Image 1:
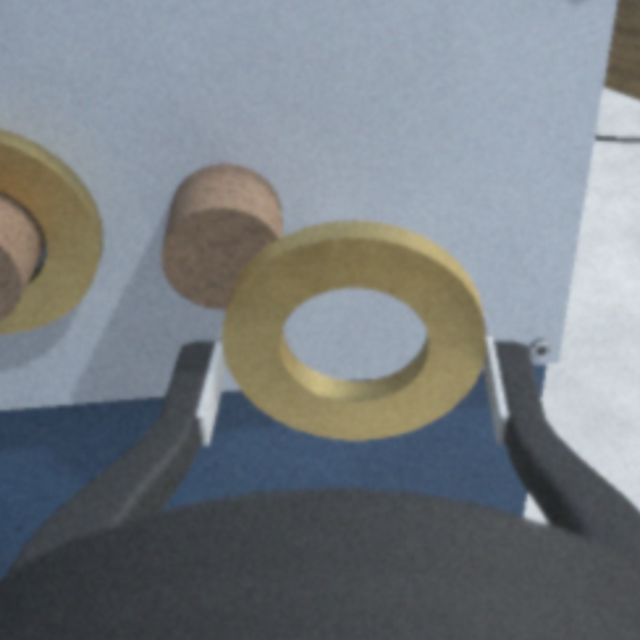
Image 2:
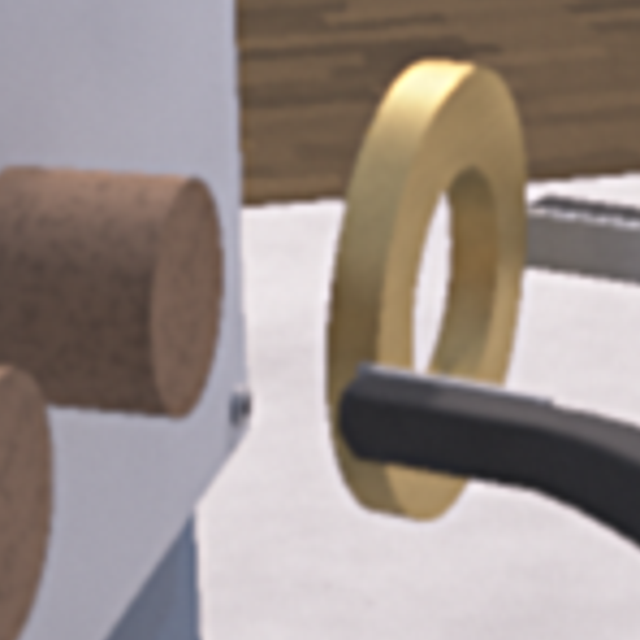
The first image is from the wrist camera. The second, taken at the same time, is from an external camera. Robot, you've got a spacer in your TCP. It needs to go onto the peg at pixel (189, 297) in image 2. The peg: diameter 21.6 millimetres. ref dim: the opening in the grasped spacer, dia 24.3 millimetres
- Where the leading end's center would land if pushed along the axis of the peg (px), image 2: (259, 274)
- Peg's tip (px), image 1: (223, 261)
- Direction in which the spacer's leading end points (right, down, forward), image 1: [0.00, -0.55, 0.83]
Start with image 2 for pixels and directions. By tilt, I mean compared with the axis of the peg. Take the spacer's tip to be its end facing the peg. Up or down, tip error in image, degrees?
Up 4°
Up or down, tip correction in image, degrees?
Down 4°
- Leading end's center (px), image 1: (355, 327)
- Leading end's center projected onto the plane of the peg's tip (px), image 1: (347, 279)
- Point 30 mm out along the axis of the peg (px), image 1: (214, 371)
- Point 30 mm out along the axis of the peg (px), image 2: (520, 323)
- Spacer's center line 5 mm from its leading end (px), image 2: (455, 293)
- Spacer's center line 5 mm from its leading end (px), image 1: (354, 347)
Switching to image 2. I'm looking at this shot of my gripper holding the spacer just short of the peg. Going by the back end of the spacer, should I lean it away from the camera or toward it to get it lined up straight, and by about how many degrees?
Away from the camera, 6°
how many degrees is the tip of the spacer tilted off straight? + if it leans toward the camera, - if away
-6°
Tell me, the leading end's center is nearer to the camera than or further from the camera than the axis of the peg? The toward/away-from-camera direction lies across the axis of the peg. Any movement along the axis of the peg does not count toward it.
Further
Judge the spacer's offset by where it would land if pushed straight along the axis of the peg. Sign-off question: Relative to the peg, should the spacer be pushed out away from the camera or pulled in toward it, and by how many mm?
In toward the camera, 22.5 mm
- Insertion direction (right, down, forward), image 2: [-0.95, -0.02, 0.32]
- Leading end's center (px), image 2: (406, 285)
